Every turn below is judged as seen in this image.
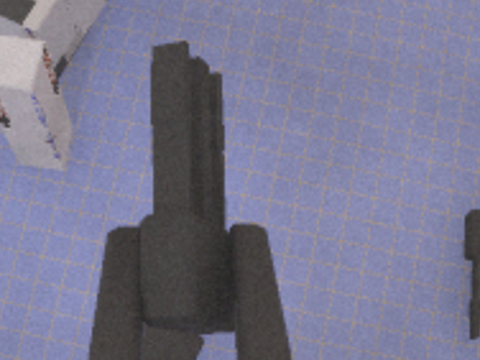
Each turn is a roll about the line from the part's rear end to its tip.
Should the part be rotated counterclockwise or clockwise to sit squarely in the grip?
clockwise
